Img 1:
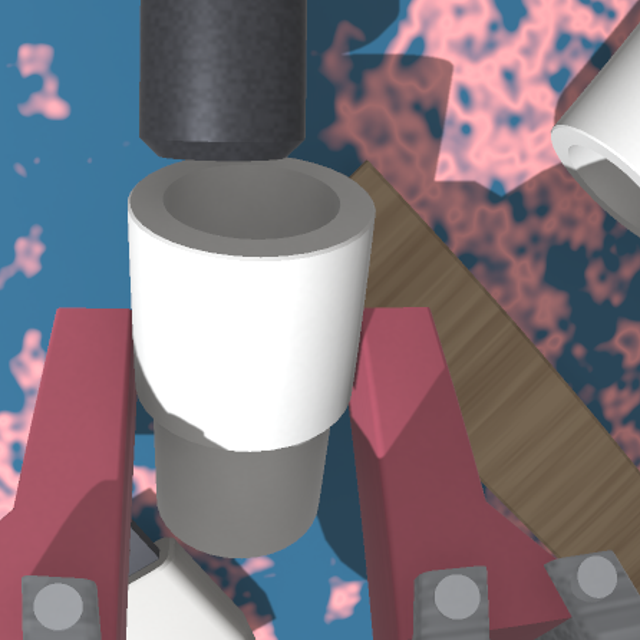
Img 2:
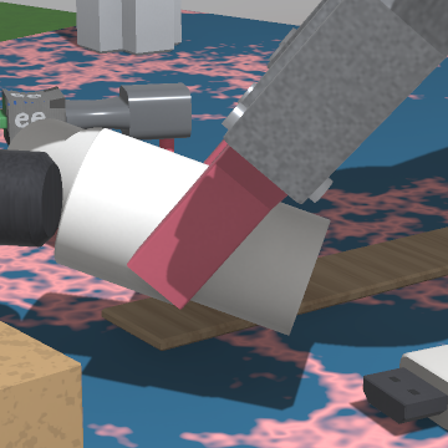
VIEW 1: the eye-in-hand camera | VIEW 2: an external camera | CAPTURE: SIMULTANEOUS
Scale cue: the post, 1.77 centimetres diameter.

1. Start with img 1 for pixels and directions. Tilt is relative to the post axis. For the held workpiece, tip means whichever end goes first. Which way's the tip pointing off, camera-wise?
Toward the camera.

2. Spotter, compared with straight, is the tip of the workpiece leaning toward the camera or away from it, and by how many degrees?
Toward the camera, 17.3°

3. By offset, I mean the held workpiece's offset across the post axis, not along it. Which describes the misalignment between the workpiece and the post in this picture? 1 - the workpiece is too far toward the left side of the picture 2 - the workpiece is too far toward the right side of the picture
2

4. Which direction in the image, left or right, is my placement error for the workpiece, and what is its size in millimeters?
Right, 3.3 mm
